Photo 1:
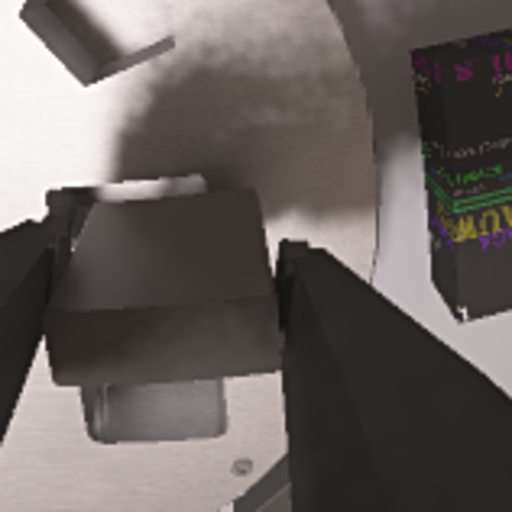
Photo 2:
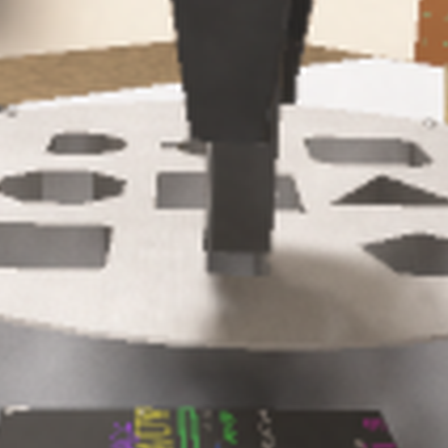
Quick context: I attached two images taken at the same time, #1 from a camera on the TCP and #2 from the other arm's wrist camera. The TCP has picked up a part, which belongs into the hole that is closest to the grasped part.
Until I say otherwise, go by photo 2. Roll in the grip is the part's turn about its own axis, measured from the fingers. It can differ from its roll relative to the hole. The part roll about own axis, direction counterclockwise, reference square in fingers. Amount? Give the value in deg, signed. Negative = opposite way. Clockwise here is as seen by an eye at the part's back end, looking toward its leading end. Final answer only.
12
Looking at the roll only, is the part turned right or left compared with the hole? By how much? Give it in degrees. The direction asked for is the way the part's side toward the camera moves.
0°
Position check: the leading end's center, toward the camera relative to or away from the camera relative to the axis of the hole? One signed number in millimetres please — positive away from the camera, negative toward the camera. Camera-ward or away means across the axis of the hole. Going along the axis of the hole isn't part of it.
-11.8
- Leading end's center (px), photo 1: (177, 226)
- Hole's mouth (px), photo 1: (127, 213)
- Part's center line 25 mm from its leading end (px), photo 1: (171, 274)
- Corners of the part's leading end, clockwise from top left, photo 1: (90, 202), (257, 186), (263, 246), (99, 261)
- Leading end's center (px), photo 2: (236, 228)
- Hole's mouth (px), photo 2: (235, 249)
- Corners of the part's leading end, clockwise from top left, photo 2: (204, 206), (262, 207), (272, 253), (206, 252)
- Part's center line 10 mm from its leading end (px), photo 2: (238, 186)
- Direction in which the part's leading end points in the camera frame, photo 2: [-0.02, 0.93, 0.37]
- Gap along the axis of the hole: 9.2 mm
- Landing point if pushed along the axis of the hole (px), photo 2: (234, 265)
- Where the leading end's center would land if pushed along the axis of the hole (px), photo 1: (179, 211)
